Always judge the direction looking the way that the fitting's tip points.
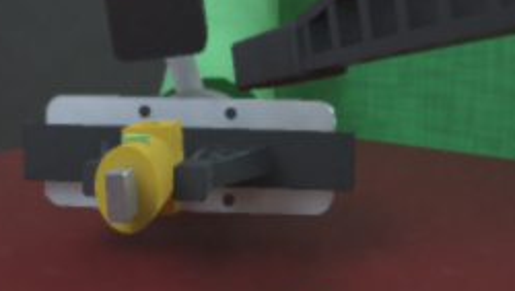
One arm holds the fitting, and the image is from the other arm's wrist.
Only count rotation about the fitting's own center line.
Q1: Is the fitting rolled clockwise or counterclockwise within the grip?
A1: Clockwise
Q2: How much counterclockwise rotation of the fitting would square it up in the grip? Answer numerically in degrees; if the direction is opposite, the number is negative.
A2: 4
